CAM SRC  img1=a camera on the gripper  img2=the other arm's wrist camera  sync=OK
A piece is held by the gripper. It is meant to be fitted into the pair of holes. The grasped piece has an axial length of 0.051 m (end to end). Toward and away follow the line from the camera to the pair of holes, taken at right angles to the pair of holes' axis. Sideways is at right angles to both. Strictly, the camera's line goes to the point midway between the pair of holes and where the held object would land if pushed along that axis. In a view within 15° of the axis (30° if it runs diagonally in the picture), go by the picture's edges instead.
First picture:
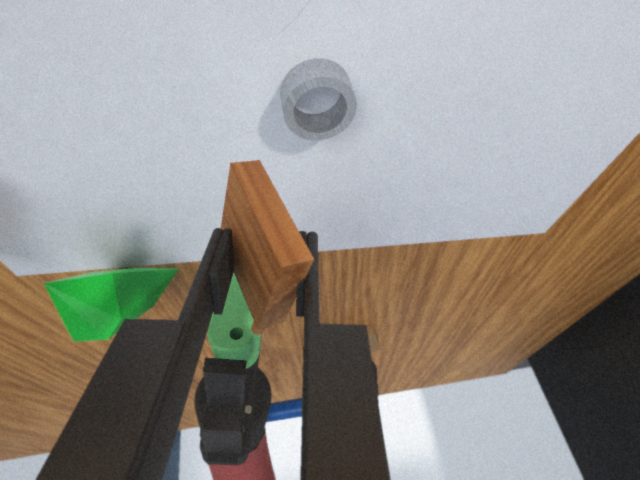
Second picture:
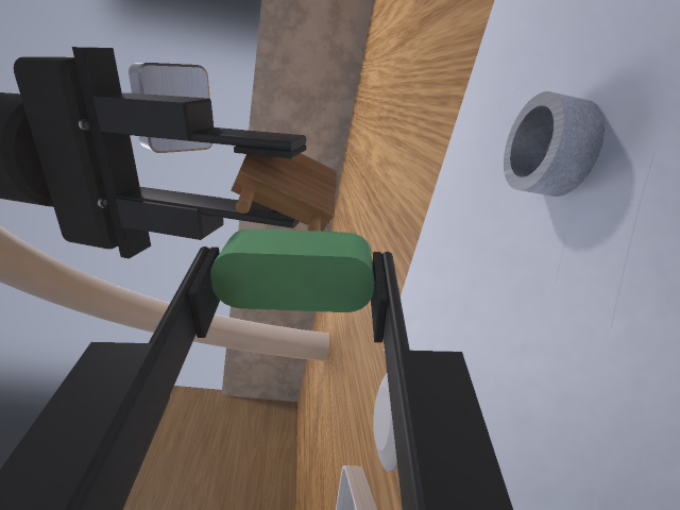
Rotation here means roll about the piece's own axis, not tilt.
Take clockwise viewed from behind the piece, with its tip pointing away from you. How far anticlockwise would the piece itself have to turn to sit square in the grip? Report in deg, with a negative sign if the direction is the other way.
-27
